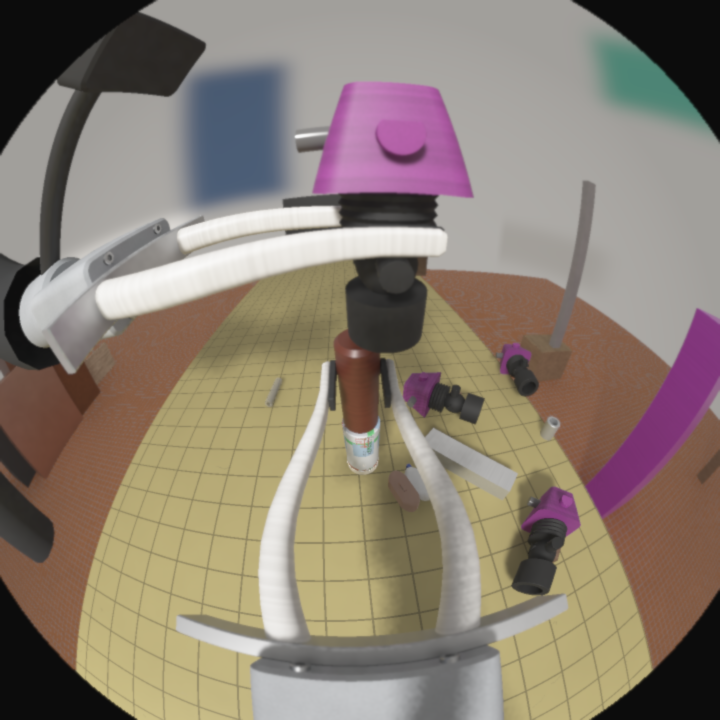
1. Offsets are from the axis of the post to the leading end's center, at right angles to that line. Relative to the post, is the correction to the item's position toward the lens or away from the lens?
Toward the lens
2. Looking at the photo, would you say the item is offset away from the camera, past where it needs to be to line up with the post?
Yes
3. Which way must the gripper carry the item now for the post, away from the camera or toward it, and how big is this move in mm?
Toward the camera, 2.5 mm.
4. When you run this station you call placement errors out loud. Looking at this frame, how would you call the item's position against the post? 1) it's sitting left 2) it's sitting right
2
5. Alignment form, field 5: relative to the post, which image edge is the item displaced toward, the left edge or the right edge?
Right edge
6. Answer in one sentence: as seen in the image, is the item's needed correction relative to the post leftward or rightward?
Its needed correction is leftward.
